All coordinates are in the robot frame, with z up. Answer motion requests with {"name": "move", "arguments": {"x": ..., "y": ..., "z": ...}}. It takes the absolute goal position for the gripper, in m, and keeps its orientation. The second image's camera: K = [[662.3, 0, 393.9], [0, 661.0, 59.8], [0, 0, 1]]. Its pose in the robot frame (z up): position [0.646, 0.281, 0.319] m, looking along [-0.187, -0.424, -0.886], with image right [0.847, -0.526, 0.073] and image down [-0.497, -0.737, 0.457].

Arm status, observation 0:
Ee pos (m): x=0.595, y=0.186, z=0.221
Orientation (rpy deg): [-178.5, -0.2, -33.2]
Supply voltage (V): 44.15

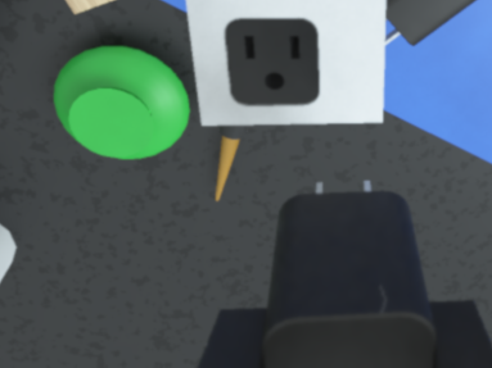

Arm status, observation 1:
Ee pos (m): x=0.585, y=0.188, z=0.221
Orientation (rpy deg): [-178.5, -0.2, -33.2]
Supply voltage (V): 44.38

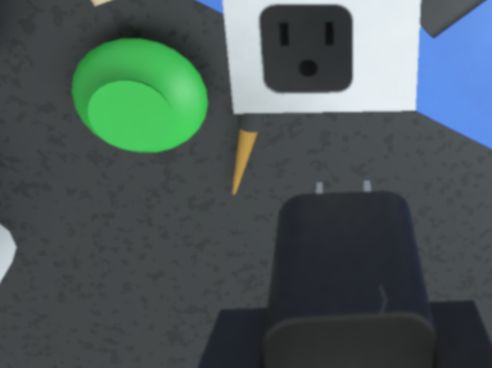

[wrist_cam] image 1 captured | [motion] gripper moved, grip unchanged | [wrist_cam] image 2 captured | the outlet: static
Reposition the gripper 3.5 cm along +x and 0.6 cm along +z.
{"name": "move", "arguments": {"x": 0.620, "y": 0.188, "z": 0.227}}
